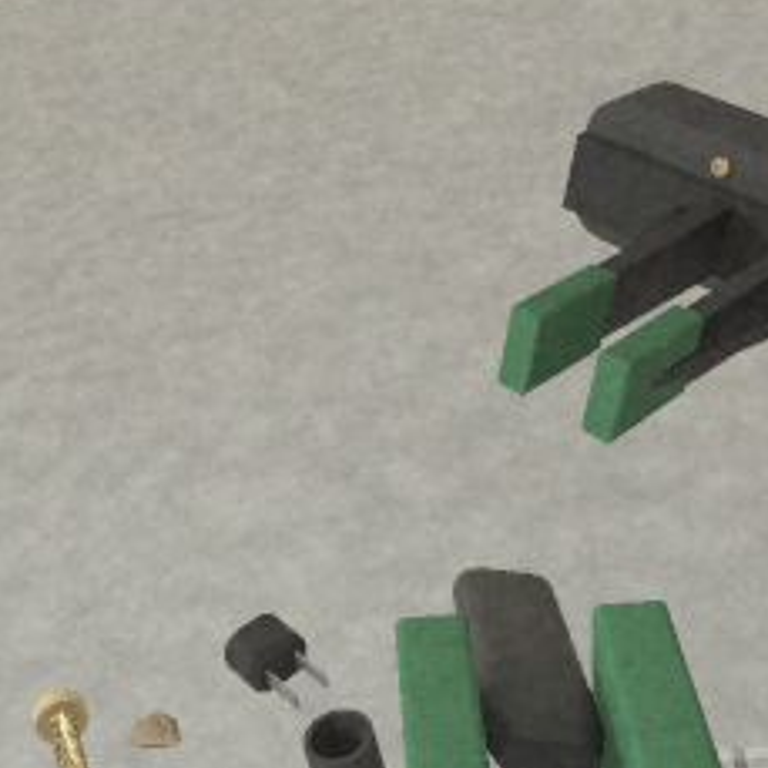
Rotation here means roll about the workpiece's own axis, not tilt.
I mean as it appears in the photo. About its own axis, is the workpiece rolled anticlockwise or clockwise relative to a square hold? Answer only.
clockwise
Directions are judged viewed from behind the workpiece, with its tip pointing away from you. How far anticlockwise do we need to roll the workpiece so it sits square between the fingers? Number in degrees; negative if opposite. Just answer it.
11.4
